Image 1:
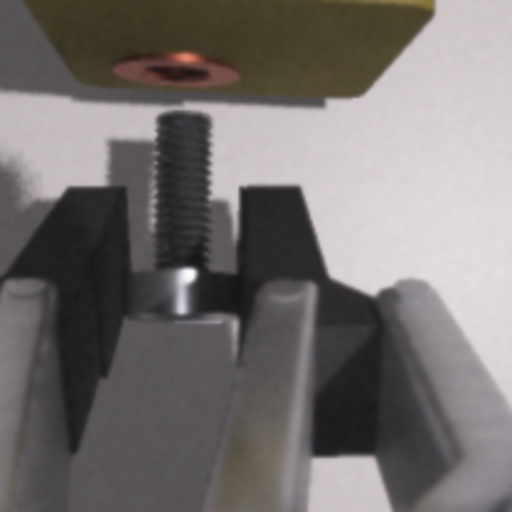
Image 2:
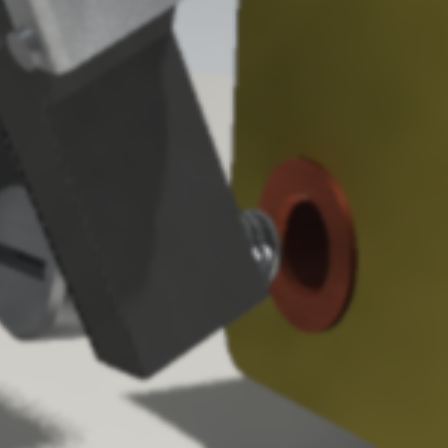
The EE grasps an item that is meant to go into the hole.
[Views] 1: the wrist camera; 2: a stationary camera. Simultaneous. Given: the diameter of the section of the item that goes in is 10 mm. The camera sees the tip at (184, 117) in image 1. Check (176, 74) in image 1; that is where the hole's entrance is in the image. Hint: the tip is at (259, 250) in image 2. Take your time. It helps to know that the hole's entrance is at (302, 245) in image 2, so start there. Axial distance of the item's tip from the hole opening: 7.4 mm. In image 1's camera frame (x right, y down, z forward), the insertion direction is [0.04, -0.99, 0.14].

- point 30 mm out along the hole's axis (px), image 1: (167, 251)
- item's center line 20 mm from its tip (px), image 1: (182, 236)
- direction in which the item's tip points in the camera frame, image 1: [0.00, -0.98, 0.22]
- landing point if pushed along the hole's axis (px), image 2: (310, 243)
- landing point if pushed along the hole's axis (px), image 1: (186, 73)

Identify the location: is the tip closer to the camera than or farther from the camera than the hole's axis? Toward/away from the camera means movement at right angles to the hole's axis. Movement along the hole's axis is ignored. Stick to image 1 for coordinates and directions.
closer

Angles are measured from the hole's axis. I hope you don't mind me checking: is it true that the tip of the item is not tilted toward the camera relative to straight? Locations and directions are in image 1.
Yes

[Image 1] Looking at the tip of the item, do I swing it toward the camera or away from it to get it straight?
Toward

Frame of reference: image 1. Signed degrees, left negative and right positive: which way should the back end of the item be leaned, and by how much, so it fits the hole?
-2°

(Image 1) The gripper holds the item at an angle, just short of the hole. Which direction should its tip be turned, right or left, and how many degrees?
Right, 2 degrees

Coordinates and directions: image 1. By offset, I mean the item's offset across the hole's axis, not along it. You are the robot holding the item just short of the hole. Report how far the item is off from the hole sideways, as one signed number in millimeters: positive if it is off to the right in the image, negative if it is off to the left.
+1.8 mm

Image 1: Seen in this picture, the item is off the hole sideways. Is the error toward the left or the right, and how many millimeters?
Toward the right, 1.8 mm
